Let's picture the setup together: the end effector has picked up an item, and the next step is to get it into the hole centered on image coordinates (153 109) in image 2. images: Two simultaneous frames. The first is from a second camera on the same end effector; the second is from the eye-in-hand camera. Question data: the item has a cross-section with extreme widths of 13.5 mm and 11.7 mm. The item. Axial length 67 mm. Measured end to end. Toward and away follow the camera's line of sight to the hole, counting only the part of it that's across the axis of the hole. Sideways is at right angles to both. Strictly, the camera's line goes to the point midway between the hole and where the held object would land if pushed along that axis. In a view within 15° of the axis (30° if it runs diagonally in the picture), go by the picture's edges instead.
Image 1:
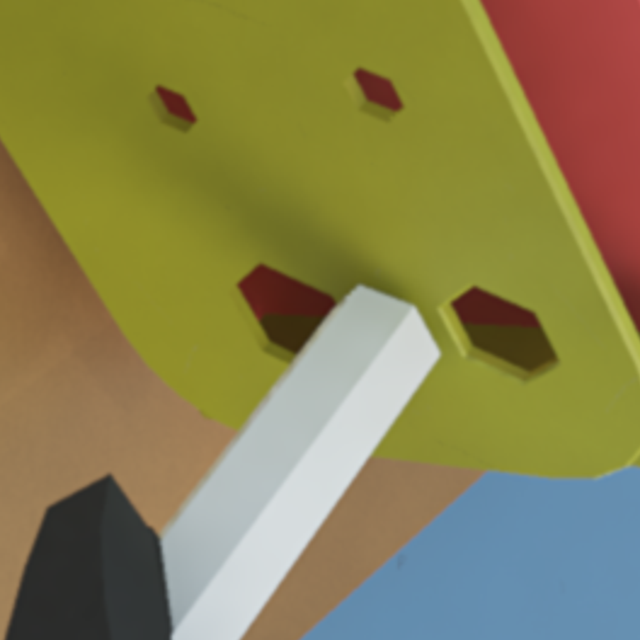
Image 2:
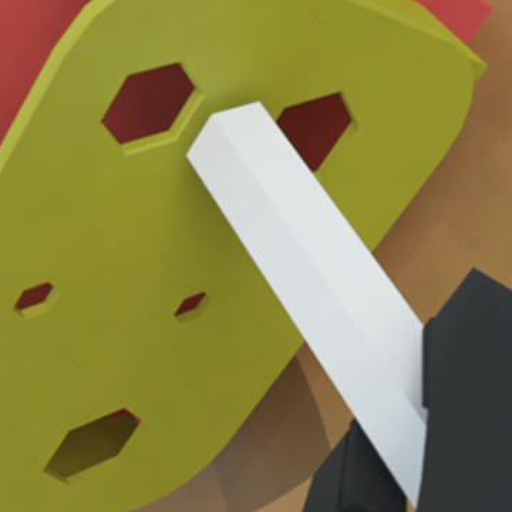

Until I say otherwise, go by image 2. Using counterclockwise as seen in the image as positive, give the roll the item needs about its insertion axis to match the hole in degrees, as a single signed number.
-3
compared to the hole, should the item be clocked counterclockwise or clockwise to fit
clockwise
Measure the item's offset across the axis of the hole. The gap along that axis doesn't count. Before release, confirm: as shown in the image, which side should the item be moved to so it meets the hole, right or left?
Left
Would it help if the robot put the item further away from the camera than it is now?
No
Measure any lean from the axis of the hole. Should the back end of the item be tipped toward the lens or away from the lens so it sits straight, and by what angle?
Away from the lens, 2°
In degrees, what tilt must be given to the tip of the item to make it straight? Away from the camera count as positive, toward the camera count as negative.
-2°
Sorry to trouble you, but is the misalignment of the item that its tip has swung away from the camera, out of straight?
Yes
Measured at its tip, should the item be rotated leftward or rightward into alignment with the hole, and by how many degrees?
Leftward, 4°
